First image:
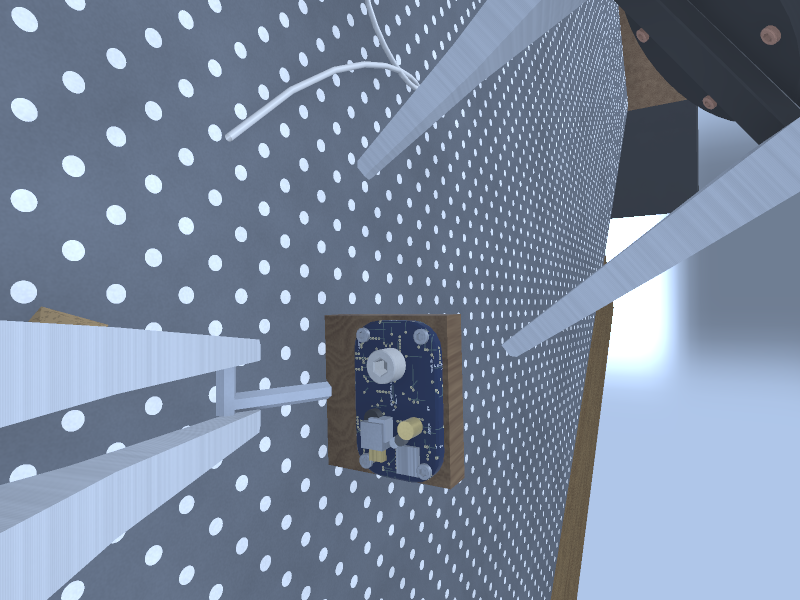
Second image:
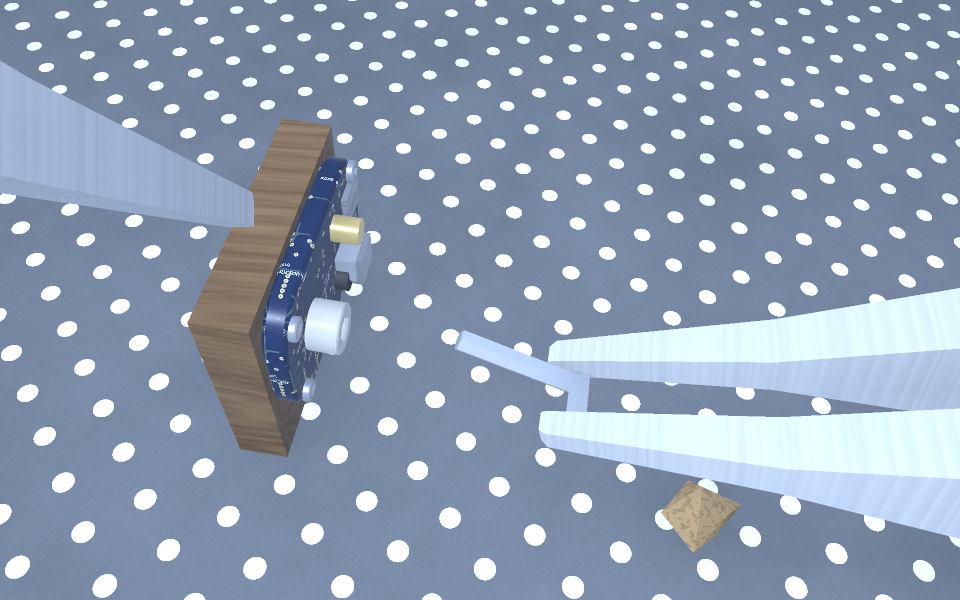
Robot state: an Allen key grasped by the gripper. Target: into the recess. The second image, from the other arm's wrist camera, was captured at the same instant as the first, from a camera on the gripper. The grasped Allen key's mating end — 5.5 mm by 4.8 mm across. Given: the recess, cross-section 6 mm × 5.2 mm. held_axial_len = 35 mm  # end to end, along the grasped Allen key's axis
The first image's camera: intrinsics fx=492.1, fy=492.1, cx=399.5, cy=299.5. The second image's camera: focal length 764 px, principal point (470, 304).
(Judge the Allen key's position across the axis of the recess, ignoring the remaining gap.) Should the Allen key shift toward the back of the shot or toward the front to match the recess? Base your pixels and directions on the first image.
Toward the front
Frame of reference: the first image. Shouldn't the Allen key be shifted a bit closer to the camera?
Yes
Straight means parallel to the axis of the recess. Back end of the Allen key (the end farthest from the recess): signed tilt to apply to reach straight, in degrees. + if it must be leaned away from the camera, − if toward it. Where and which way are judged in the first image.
-18°
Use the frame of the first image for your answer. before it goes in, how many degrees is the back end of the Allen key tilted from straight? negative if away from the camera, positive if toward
-18°
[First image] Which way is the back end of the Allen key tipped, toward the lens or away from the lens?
Away from the lens
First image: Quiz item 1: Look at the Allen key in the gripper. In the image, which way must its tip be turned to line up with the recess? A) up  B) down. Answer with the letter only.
A
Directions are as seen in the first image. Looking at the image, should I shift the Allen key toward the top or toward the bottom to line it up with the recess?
Shift it toward the top of the image.
